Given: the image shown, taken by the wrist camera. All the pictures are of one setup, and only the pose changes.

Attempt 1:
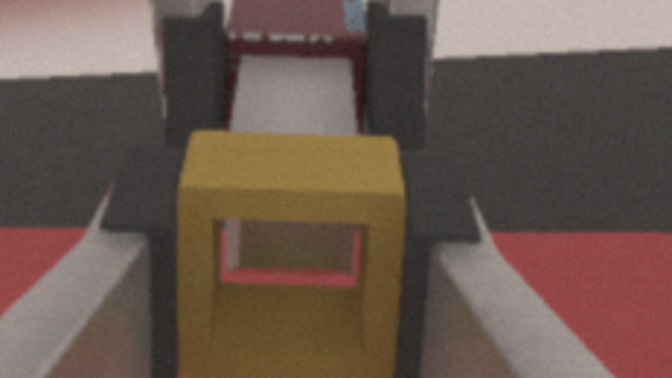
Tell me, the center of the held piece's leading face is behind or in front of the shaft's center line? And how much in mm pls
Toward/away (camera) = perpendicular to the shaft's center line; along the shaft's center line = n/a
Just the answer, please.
0.0 mm
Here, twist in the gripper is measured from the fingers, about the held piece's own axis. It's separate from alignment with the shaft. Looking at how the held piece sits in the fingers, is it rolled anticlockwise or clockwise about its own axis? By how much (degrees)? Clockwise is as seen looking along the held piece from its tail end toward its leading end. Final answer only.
0 degrees
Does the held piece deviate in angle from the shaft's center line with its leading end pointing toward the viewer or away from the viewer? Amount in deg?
0 degrees
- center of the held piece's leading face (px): [290, 224]
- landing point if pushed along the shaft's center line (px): [290, 223]

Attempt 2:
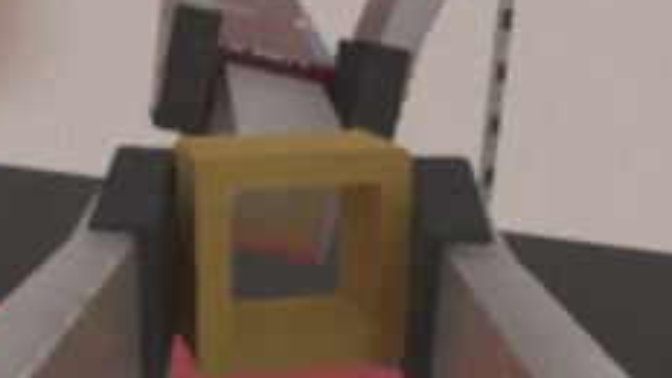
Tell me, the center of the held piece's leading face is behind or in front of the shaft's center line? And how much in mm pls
1.1 mm in front
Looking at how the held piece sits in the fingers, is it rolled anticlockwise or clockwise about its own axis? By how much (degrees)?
2 degrees anticlockwise
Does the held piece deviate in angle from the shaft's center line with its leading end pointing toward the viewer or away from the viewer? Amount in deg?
7 degrees away
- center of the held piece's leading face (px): [272, 231]
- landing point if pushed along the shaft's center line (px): [265, 199]

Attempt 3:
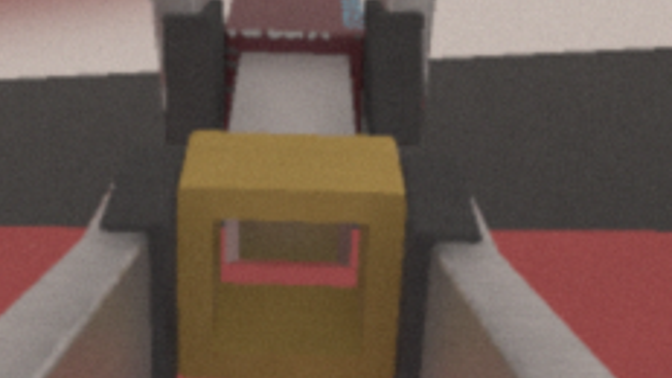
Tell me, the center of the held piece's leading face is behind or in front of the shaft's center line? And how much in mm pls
0.3 mm in front
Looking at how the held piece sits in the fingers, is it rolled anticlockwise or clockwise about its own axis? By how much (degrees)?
0 degrees
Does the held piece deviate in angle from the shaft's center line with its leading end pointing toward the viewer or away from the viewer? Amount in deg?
0 degrees
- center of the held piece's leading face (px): [290, 224]
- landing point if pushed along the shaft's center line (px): [290, 214]
